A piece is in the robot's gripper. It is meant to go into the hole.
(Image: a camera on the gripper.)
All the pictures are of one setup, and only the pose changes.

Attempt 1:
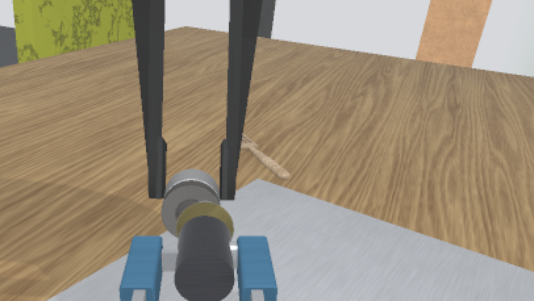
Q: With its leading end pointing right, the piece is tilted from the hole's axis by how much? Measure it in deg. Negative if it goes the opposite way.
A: 0
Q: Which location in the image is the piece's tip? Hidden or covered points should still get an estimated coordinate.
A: (205, 212)
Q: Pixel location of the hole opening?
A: (191, 214)
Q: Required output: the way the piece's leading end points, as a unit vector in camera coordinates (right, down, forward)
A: [0.00, -0.45, 0.89]

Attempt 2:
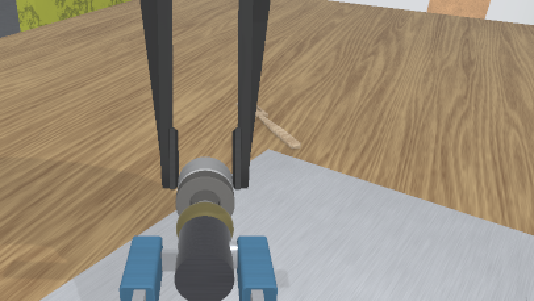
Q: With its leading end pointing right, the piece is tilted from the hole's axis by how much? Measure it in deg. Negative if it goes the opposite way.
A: 0
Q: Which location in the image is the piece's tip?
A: (205, 212)
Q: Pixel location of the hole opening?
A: (205, 204)
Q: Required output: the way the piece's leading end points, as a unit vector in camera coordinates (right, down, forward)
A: [0.00, -0.45, 0.89]

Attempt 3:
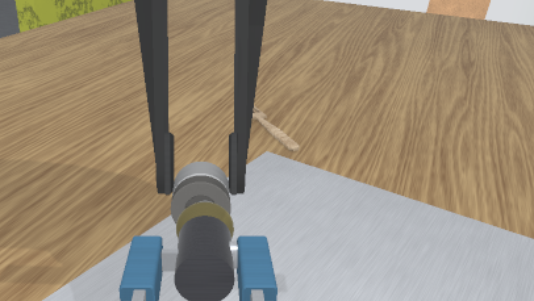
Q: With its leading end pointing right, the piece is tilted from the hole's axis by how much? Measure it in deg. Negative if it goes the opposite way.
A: 0
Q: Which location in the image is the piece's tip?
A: (205, 212)
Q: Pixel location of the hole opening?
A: (200, 209)
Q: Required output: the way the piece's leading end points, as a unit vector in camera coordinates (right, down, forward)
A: [0.00, -0.45, 0.89]

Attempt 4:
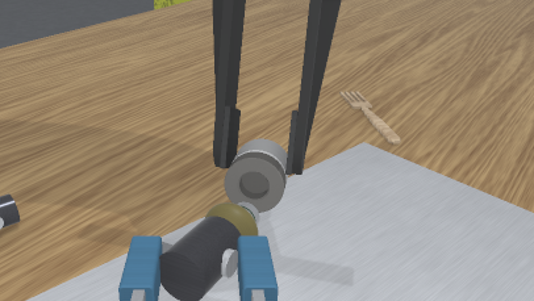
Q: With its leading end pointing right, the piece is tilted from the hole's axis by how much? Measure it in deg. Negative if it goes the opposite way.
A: 15
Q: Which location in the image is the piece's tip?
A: (247, 214)
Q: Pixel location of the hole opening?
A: (253, 186)
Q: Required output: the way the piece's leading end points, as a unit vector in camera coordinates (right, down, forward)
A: [0.51, -0.43, 0.74]
